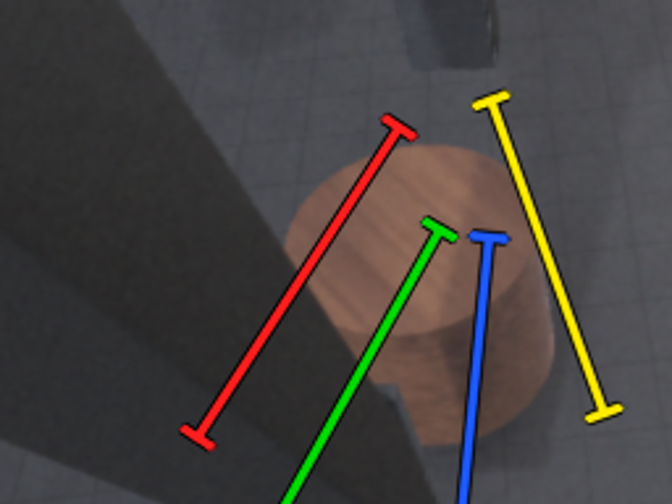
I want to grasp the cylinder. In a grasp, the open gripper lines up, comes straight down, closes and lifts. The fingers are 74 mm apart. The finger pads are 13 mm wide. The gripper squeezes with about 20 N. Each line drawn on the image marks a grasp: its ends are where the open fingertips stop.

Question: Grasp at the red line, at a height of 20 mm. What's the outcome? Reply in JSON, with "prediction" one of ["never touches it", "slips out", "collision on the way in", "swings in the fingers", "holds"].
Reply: {"prediction": "slips out"}
